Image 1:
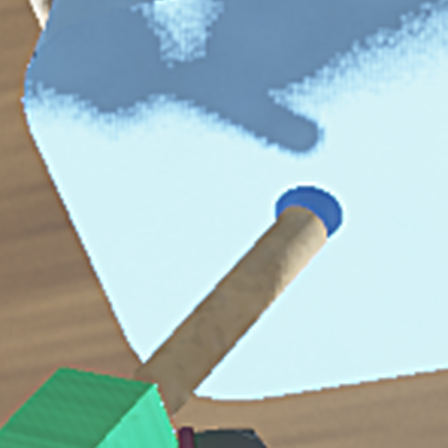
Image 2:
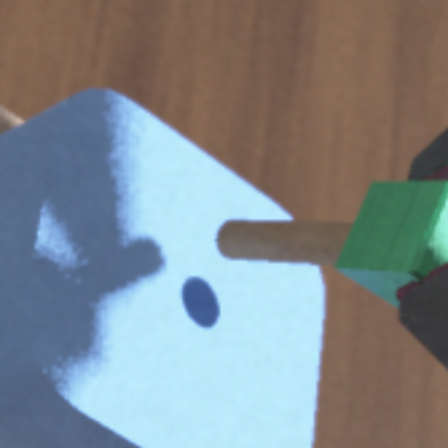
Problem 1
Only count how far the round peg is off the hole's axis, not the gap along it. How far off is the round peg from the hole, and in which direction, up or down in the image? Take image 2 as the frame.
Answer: 5.6 mm up
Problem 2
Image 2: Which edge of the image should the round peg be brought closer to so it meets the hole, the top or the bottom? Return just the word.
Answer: bottom
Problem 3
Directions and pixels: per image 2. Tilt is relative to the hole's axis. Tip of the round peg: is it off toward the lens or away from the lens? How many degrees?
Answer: Away from the lens, 22°
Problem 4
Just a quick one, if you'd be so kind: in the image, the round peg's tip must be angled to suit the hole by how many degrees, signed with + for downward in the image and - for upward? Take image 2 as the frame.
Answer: +15°
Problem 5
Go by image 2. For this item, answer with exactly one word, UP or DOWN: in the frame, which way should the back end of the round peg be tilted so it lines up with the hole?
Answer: UP
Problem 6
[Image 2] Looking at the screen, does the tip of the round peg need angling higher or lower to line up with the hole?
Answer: Lower
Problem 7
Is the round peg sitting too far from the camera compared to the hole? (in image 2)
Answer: No
